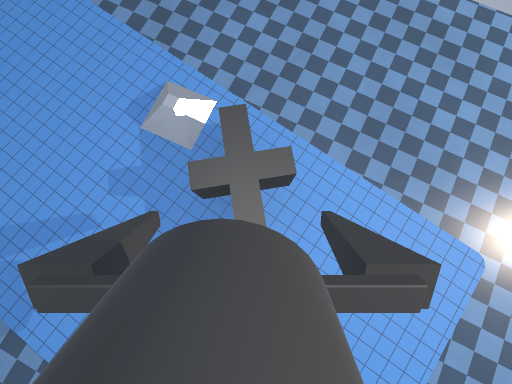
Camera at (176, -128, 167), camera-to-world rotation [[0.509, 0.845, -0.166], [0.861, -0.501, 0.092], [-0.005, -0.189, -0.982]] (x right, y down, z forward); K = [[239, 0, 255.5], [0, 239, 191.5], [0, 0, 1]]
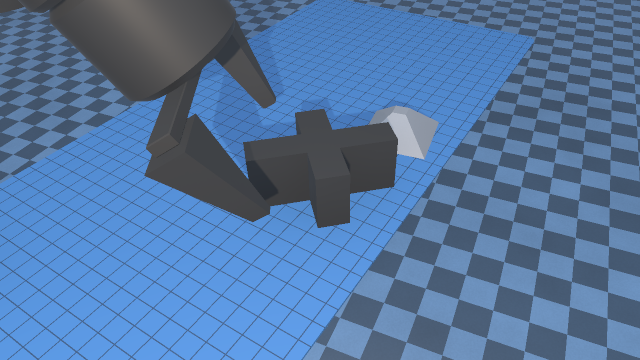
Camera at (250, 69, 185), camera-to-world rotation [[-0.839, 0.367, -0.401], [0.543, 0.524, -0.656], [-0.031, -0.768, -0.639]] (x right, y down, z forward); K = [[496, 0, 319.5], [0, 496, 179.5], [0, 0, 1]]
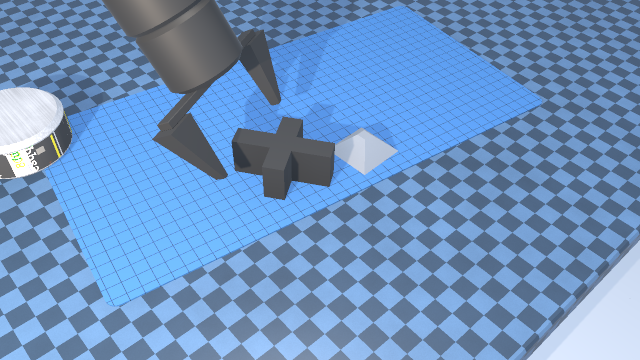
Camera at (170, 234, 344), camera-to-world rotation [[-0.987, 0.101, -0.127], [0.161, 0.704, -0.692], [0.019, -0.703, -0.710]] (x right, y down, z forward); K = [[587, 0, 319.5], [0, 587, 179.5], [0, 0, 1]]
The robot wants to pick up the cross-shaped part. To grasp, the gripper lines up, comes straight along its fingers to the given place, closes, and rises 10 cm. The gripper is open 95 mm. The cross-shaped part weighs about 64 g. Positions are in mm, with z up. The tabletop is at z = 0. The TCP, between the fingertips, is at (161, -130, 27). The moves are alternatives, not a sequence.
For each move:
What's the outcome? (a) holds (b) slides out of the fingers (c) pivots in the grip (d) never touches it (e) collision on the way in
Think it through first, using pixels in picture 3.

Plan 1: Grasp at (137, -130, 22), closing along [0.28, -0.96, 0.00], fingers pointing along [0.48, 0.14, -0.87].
Open fingertips: (259, 107) and (304, 176)
Their height above the table: 22 mm
Way in: clear.
The fingers overlap it by 15 mm from their tips.
Width at the pads: 49 mm
Once gripped, the pads press on it about 15° from head-on.
Weight: about 64 g
Center of mass: (283, 157)
The pads can hold that.
Answer: a

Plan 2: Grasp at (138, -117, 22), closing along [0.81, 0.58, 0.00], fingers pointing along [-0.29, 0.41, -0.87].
Open fingertips: (236, 179) and (323, 124)
Their height above the table: 22 mm
Way in: clear.
The fingers overlap it by 16 mm from their tips.
Width at the pads: 51 mm
Once gripped, the pads press on it about 20° from head-on.
Weight: about 64 g
Center of mass: (283, 157)
The pads can hold that.
Answer: a
